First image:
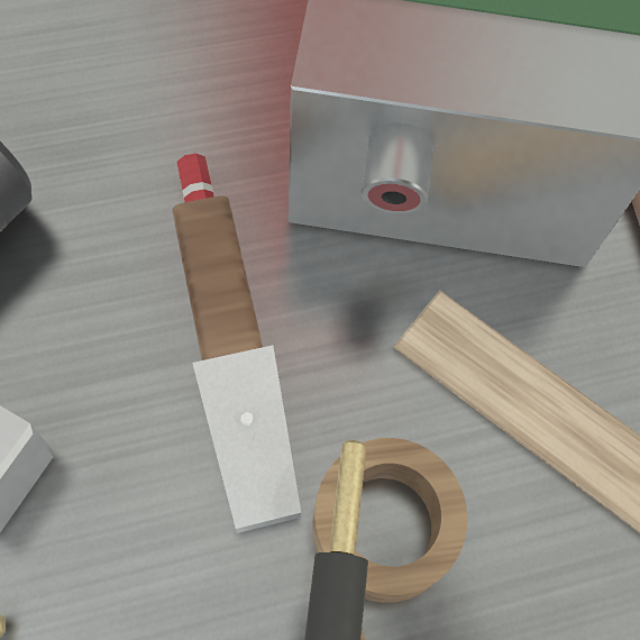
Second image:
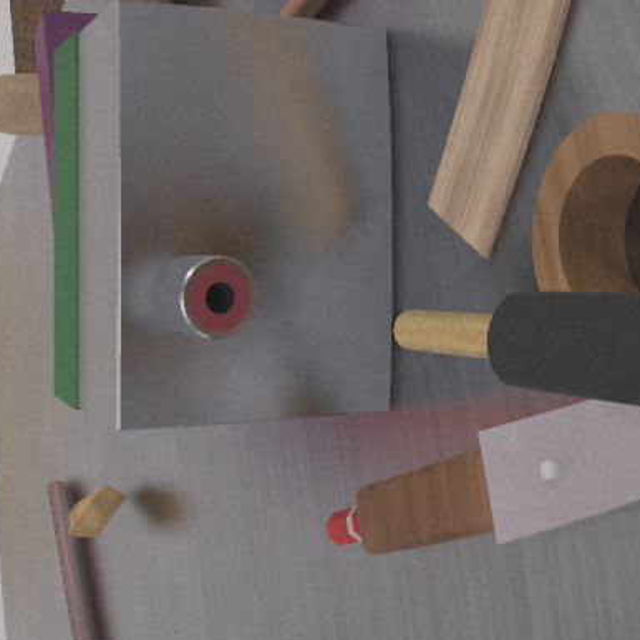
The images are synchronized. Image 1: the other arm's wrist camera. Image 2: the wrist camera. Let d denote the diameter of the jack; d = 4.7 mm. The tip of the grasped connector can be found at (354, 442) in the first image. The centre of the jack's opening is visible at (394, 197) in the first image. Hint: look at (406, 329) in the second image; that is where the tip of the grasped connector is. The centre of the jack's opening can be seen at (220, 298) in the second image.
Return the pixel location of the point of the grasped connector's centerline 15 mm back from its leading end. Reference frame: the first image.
(343, 537)
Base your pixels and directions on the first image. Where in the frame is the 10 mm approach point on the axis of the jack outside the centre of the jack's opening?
(387, 245)
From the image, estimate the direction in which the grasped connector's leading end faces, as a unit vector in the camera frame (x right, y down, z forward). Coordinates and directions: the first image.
[0.12, -0.87, 0.48]
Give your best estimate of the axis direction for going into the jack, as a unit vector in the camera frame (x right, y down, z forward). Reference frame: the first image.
[0.14, -0.88, 0.46]
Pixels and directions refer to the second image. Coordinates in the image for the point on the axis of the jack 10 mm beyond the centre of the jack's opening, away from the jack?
(249, 301)
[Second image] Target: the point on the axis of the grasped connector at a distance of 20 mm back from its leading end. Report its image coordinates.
(538, 340)
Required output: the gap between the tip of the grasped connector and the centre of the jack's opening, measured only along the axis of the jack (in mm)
46.1
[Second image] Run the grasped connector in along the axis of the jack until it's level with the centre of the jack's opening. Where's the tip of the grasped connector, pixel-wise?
(225, 306)
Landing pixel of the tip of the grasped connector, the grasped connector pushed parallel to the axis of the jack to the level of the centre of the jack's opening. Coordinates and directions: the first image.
(387, 198)
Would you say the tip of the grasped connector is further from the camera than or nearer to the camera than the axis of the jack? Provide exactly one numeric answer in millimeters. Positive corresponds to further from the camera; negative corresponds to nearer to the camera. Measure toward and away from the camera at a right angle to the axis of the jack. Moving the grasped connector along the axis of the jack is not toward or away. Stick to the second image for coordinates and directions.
1.0
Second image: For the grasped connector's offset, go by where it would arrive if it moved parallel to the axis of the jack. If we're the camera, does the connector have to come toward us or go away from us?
toward us
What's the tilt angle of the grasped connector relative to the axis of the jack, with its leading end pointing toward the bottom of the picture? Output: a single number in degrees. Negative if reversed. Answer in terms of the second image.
1
